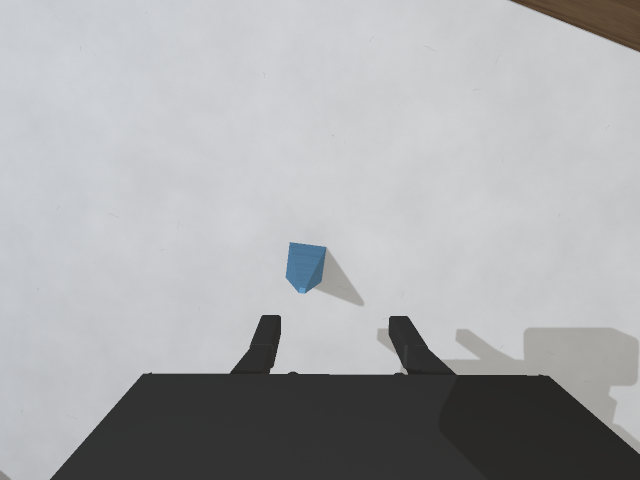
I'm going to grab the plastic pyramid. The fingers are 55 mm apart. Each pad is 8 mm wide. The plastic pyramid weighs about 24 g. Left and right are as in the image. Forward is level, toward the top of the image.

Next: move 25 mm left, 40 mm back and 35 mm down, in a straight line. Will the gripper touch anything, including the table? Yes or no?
No

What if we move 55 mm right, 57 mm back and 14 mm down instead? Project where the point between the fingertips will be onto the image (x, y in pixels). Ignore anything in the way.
(425, 404)

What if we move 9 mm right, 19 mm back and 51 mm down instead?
(344, 317)

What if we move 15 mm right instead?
(363, 325)

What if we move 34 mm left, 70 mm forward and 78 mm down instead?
(280, 182)

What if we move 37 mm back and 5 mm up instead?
(334, 396)

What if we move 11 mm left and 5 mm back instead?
(312, 335)

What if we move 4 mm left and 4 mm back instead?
(327, 332)

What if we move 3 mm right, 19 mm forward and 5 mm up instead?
(342, 292)
